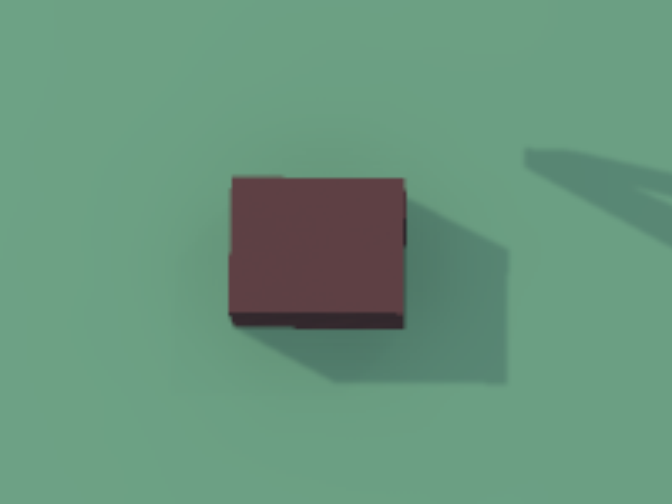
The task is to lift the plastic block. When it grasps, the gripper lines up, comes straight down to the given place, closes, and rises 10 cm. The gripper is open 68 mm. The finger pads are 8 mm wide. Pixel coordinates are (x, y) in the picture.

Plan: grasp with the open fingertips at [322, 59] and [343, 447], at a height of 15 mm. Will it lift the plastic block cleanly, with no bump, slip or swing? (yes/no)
no
